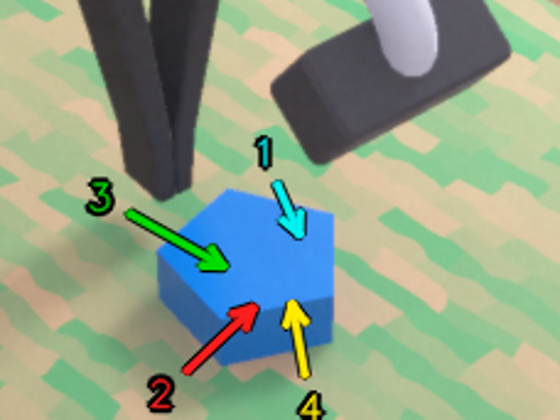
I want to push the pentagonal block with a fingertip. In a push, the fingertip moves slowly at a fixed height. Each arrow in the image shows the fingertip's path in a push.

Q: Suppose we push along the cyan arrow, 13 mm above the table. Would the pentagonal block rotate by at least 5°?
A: Yes.
